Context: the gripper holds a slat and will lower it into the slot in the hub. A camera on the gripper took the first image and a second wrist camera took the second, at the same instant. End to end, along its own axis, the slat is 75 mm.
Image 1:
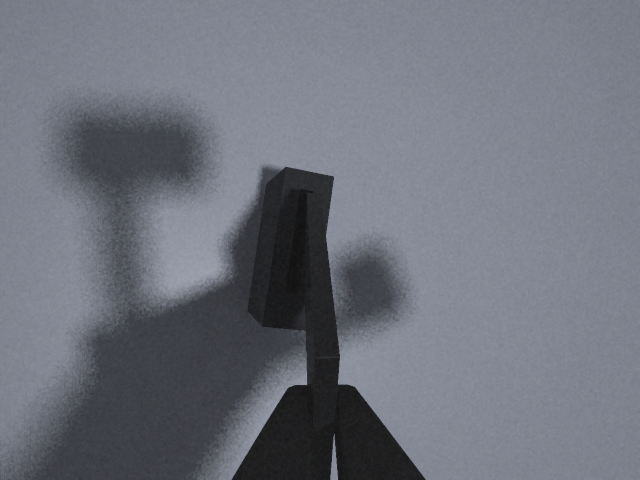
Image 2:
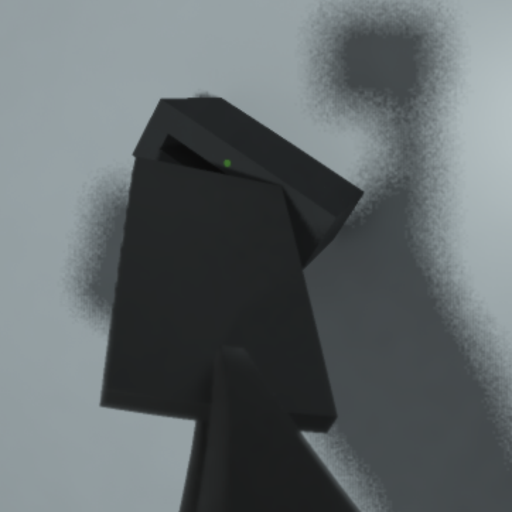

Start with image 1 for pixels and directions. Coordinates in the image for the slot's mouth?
[299, 241]

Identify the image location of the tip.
[312, 243]

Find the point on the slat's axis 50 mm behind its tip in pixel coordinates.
[318, 341]

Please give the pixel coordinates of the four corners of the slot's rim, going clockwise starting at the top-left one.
[300, 188], [313, 191], [299, 294], [285, 293]

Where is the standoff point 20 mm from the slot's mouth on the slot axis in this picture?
[313, 240]

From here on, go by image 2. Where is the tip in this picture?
[207, 178]

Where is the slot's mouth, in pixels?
[218, 179]

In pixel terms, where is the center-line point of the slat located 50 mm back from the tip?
[215, 311]

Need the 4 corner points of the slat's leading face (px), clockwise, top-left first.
[135, 155], [281, 185], [275, 200], [132, 171]

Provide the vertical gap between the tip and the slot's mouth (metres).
0.010 m

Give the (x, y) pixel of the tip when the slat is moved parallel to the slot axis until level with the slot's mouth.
[223, 173]

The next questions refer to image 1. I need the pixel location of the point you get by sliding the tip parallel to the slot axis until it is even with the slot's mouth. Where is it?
[304, 243]

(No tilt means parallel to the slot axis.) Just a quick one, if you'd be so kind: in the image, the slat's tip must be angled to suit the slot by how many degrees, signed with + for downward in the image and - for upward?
+32°

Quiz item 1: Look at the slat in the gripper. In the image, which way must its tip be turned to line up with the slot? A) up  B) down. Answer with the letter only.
B

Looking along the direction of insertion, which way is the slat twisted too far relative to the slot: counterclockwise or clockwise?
counterclockwise

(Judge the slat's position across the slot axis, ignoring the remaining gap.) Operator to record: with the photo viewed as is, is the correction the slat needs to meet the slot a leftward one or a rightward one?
Leftward

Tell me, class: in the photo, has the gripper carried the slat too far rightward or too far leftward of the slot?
It has carried it too far rightward.

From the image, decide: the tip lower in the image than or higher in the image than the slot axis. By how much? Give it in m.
Lower, 0.001 m

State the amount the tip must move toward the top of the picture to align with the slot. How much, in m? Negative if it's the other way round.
0.001

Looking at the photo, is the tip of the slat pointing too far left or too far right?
It's pointing too far right.

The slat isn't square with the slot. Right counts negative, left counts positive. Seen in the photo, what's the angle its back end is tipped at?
11°
